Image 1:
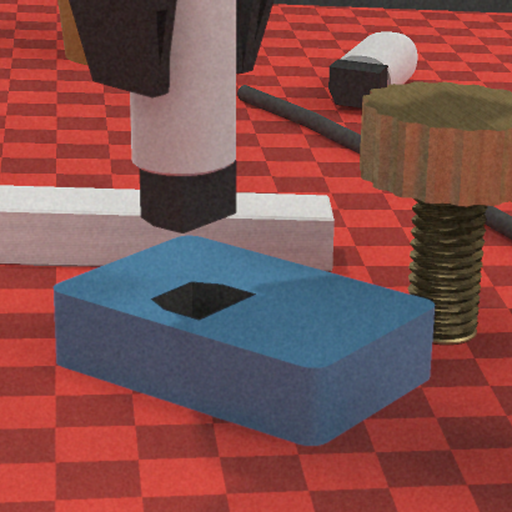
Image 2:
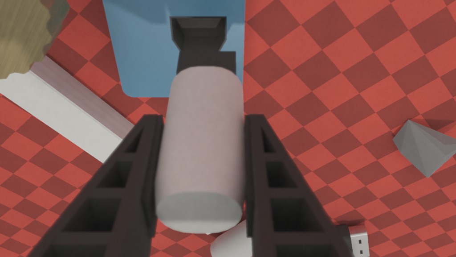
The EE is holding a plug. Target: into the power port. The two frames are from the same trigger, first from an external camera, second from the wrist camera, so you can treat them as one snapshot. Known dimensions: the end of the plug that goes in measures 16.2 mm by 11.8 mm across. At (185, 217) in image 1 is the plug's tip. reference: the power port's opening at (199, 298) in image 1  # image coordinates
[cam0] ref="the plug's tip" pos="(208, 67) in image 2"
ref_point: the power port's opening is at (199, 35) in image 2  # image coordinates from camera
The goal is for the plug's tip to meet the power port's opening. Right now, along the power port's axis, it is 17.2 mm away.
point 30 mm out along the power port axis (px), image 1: (199, 147)
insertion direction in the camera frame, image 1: [-0.09, 0.90, 0.43]
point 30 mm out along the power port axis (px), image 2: (193, 92)
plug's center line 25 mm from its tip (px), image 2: (204, 125)
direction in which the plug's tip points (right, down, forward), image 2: [0.00, -0.69, 0.72]
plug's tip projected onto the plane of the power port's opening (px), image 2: (210, 37)
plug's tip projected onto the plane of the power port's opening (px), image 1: (185, 303)
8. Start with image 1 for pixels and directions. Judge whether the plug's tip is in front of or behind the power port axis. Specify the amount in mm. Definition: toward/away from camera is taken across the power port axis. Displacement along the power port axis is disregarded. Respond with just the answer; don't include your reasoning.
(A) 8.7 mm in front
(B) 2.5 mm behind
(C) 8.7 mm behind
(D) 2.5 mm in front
D
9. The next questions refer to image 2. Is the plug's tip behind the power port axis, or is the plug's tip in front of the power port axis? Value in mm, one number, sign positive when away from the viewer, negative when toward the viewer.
+0.2
